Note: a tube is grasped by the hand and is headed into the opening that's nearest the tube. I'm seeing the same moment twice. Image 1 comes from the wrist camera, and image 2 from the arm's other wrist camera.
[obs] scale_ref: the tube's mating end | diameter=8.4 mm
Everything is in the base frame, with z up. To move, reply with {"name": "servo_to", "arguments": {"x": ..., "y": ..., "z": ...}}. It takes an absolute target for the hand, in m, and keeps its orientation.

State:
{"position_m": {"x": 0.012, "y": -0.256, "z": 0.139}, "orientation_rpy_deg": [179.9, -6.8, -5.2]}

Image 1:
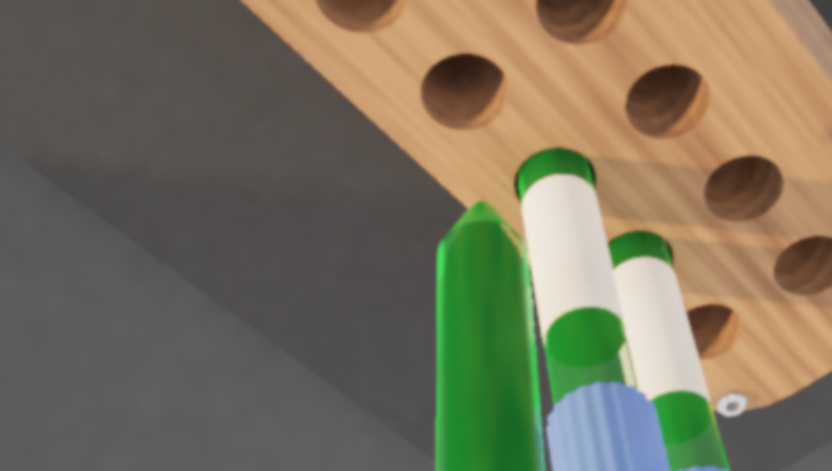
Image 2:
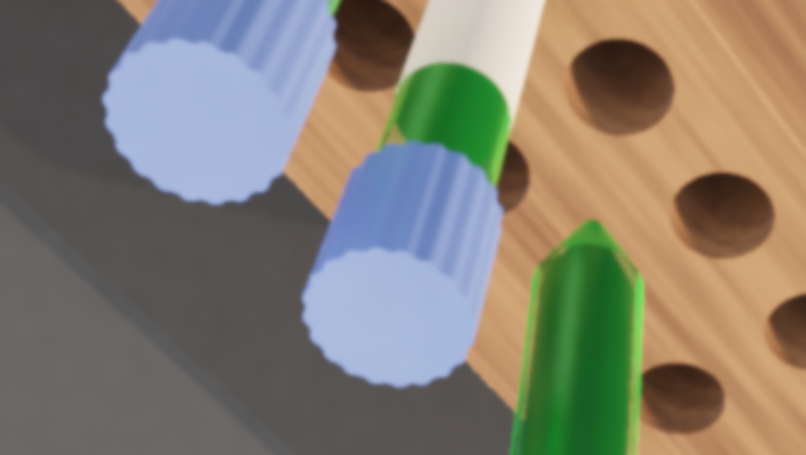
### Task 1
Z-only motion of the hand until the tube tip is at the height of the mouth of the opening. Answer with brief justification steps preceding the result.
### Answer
Now at {"x": 0.012, "y": -0.256, "z": 0.139}
Move by {"x": 0.000, "y": 0.000, "z": -0.022}
x: 0.012 + 0.000 = 0.012
y: -0.256 + 0.000 = -0.256
z: 0.139 - 0.022 = 0.117
=> {"name": "servo_to", "arguments": {"x": 0.012, "y": -0.256, "z": 0.117}}
